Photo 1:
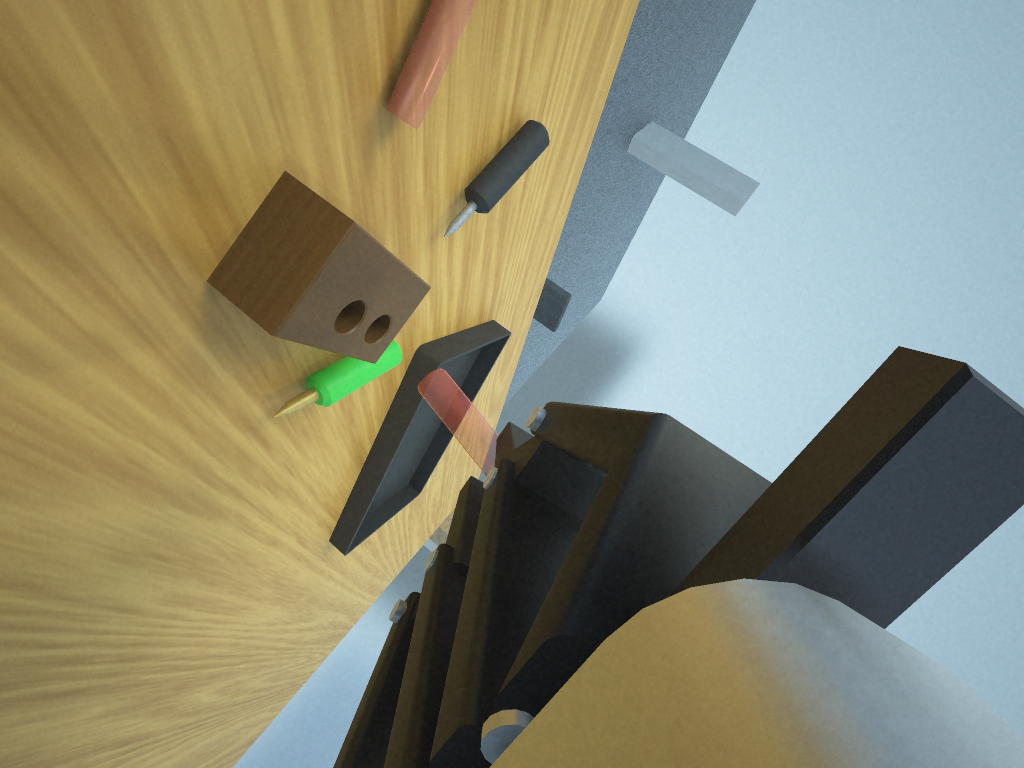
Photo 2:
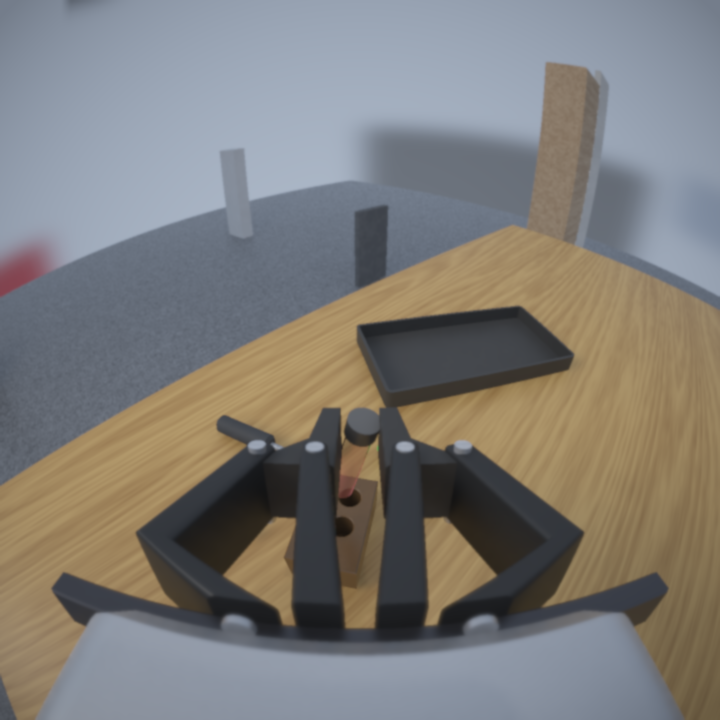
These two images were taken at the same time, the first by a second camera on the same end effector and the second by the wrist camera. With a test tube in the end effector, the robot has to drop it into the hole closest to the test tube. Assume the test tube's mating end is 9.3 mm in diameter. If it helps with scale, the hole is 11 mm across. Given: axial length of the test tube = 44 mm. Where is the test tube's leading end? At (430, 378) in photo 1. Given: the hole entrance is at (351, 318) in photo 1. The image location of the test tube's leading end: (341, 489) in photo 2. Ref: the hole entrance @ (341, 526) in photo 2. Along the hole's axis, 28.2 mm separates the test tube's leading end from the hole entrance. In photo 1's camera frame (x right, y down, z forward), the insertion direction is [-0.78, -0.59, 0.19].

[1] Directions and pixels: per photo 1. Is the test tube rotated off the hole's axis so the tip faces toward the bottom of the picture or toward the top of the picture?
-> Up
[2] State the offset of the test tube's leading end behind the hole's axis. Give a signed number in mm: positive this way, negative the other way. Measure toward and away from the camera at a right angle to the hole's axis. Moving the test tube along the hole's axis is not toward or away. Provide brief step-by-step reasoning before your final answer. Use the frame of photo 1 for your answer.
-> Photo 1: tip at (430, 378), hole at (351, 318)
Photo 2: tip at (341, 489), hole at (341, 526)
Let g be the gap along the axis, d the offset away from photo 1's camera, and s the offset downward in photo 1
s ≈ -0.4 mm
In photo 1 it looks 25.8 mm out along the axis: 0.86 g + 0.52 d = 25.8
In photo 2 it looks 15.4 mm out along the axis: 0.45 g + 0.8 d - 0.4 s = 15.4
Solving: g = 28.0 mm, d = 3.3 mm
Answer: 3.3
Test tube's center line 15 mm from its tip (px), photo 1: (463, 419)
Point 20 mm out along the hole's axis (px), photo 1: (403, 359)
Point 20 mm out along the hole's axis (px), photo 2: (339, 505)
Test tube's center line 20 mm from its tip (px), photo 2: (350, 462)
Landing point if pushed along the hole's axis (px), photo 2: (343, 520)
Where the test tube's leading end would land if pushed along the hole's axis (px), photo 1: (357, 321)
